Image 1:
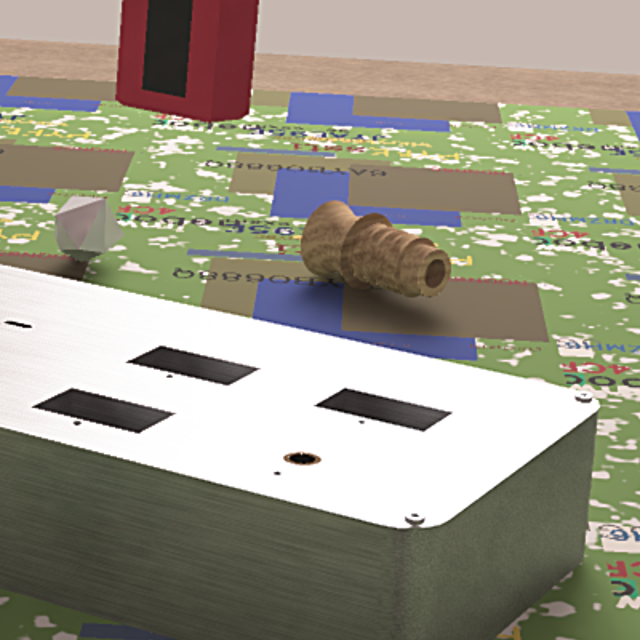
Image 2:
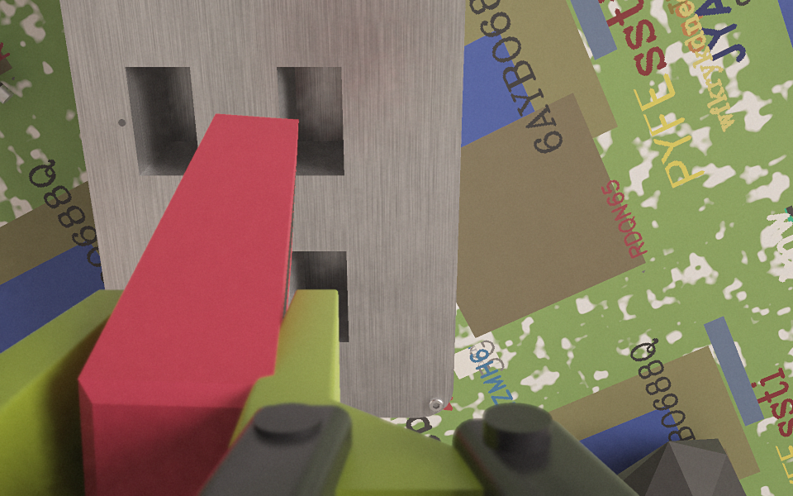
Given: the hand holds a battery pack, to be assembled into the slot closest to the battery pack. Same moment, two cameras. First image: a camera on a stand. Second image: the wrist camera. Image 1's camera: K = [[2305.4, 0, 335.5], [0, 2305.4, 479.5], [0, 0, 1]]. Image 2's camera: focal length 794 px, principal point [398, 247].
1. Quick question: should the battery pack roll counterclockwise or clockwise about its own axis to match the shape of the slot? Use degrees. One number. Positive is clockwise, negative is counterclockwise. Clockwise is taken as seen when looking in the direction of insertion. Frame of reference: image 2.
-6
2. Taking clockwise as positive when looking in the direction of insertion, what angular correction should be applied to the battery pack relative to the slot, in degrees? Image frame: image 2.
-6°
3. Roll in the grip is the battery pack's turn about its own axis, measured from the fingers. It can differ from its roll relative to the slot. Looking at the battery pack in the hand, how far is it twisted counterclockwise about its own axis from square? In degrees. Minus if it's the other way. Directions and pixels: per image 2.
-6
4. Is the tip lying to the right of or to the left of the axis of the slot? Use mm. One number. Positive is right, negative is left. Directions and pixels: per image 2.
-4.4
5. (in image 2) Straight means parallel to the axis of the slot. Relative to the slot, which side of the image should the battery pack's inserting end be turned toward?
Right
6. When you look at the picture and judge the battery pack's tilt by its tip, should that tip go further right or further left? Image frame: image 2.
The tip should go further right.
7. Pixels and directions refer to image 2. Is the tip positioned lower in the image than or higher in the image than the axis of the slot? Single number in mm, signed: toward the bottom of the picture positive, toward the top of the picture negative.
-3.1
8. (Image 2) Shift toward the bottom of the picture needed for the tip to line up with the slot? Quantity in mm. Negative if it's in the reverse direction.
3.1
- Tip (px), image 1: [181, 112]
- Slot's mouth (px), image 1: [193, 365]
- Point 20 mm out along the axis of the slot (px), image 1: [196, 289]
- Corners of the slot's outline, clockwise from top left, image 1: [124, 362], [161, 344], [263, 368], [228, 386]
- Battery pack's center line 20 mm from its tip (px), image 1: [188, 29]
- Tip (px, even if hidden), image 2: [255, 186]
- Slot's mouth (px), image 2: [311, 122]
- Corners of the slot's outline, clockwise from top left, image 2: [276, 66], [341, 66], [344, 175], [283, 175]
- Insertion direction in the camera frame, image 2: [0.00, -0.38, 0.92]
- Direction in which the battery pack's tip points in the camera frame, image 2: [-0.09, -0.38, 0.92]
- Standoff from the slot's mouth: 65.5 mm
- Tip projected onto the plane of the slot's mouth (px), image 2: [294, 111]
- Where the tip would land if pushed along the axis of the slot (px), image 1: [174, 367]
